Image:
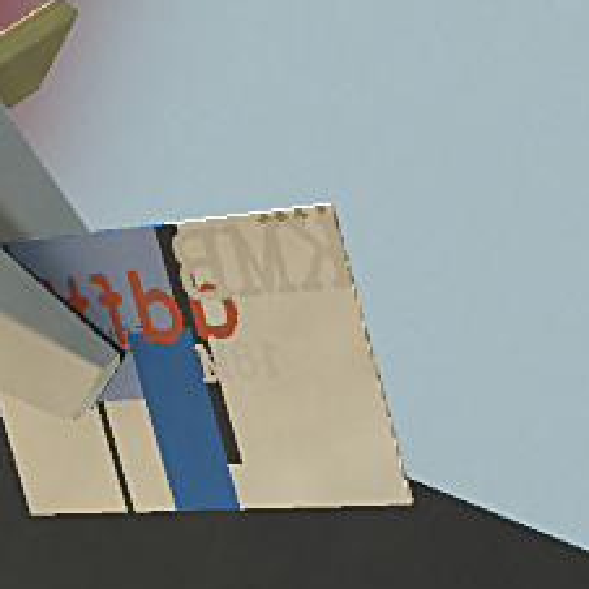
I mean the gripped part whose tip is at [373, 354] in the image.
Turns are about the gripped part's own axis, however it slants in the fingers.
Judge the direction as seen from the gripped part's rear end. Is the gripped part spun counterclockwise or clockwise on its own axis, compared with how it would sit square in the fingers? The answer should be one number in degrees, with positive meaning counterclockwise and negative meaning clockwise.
+7
